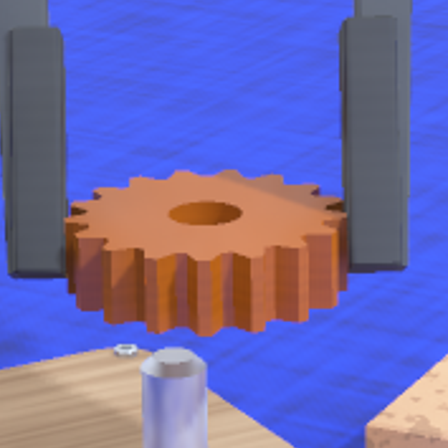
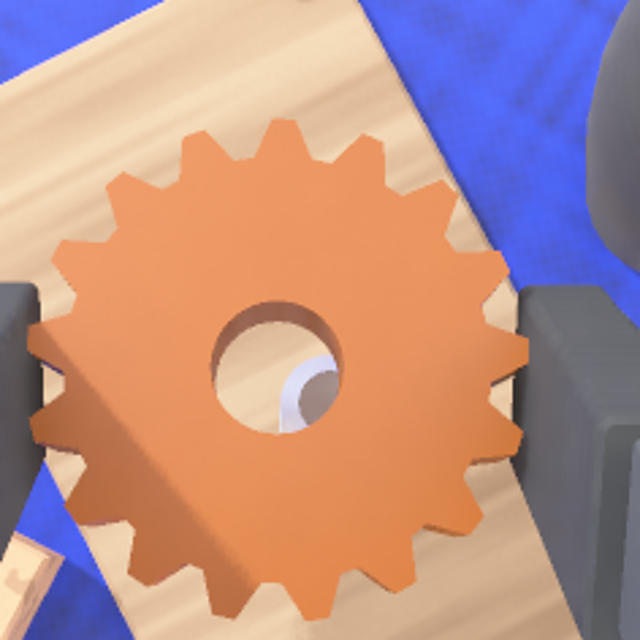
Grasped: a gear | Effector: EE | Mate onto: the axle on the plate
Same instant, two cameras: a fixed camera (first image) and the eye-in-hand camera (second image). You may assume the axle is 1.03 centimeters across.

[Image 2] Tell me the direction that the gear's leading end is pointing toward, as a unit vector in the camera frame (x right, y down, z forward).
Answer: [0.01, 0.10, 1.00]
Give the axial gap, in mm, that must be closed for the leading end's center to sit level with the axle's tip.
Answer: 11.9 mm
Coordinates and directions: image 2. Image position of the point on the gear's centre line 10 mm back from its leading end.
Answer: (277, 369)
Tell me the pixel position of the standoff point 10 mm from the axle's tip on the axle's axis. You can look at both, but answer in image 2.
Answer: (334, 392)
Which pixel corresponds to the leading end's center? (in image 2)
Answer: (277, 382)
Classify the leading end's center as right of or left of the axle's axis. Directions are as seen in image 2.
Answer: Left
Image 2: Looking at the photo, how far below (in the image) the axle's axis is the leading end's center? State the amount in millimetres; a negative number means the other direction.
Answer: -0.7
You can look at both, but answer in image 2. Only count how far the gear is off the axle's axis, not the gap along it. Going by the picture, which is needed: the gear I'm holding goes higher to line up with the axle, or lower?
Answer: lower
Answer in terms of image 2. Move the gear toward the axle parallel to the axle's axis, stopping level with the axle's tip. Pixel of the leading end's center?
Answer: (277, 396)
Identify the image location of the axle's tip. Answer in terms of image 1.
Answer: (173, 355)
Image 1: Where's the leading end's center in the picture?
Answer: (206, 285)
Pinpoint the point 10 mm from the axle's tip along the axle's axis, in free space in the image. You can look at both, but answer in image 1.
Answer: (171, 296)
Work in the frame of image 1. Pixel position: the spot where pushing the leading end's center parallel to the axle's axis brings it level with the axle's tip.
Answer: (208, 356)
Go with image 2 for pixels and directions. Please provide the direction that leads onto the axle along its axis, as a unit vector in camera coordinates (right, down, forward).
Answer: [0.01, 0.10, 1.00]
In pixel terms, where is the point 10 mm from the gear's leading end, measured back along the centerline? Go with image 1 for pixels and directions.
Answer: (205, 225)
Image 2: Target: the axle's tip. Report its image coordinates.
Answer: (331, 403)
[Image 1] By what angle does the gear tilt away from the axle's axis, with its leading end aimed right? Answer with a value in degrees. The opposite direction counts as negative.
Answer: 0
